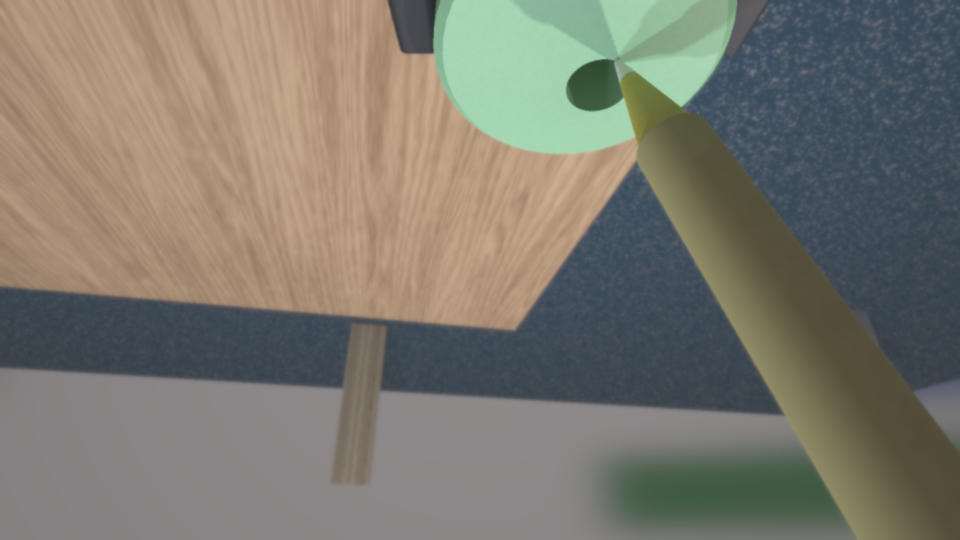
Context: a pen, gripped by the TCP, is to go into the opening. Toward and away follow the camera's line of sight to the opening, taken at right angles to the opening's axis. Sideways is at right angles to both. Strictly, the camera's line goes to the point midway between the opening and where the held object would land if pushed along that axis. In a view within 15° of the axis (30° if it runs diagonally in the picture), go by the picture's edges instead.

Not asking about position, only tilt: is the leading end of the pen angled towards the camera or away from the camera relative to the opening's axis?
away

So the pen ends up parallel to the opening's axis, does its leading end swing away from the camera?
no

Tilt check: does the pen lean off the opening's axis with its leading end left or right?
left

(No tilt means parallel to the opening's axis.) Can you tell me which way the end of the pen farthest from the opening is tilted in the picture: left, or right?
Right

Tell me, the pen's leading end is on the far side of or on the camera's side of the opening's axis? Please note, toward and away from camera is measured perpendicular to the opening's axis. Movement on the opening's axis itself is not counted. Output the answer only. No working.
camera's side
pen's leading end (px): (617, 62)
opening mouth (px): (598, 86)
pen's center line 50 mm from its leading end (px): (792, 324)
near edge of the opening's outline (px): (592, 60)
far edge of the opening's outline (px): (602, 109)
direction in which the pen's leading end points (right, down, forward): [-0.21, -0.79, 0.58]
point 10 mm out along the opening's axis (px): (604, 129)

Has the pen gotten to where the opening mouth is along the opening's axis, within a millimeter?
yes
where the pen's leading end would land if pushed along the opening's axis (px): (617, 61)
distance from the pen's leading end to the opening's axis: 5 mm
